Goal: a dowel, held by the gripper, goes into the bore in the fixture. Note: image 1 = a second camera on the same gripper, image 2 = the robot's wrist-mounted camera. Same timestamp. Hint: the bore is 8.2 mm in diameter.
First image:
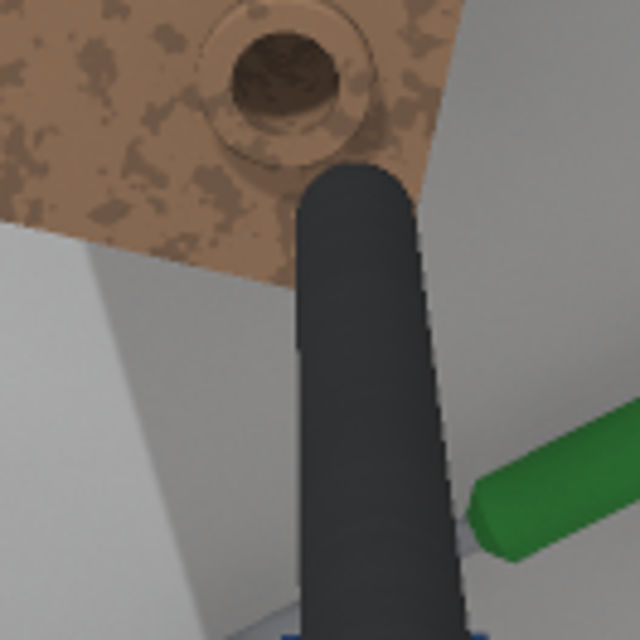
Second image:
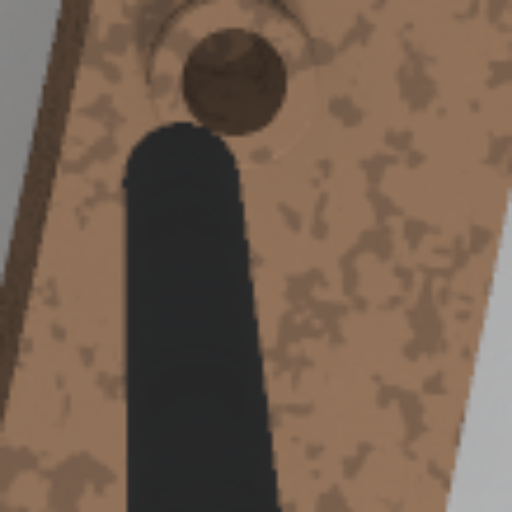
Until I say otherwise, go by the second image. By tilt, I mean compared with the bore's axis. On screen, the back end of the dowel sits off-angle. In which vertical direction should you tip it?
Up

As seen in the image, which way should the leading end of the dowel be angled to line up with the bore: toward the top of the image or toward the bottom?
bottom

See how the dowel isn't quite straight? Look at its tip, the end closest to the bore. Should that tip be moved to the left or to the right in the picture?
Left

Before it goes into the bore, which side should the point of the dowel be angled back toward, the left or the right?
It should be angled back toward the left.
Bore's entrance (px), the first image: (285, 85)
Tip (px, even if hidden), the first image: (355, 218)
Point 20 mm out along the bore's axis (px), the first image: (277, 190)
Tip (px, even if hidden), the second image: (181, 177)
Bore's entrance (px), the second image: (234, 82)
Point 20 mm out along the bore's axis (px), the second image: (253, 151)
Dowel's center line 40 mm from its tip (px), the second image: (198, 429)
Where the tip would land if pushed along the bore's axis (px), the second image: (165, 86)
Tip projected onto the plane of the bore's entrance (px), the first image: (356, 81)
